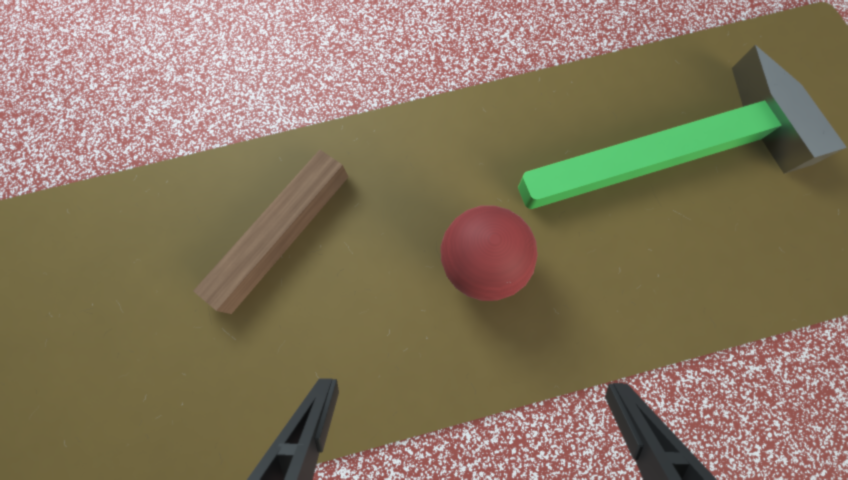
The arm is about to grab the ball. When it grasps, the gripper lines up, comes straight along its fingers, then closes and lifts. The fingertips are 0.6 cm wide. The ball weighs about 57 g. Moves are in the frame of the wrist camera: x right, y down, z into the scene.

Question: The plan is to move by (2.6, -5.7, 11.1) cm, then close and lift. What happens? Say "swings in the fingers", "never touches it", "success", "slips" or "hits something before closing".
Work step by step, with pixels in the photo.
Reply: Open fingertips: (424, 216) and (561, 216)
Their height above the table: 4.1 cm
Way in: clear.
The fingers overlap it by 2.6 cm from their tips.
They meet a corner or a slope.
That's too steep for friction to hold.
Answer: slips

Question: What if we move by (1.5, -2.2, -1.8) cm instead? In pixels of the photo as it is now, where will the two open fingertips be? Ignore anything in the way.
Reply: (380, 326) and (701, 329)

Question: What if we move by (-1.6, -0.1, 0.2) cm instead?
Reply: (287, 380) and (550, 385)

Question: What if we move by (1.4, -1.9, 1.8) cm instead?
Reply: (390, 310) and (623, 313)

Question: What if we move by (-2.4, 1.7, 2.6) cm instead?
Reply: (287, 403) and (504, 407)

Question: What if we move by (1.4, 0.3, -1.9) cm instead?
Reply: (375, 425) and (699, 432)
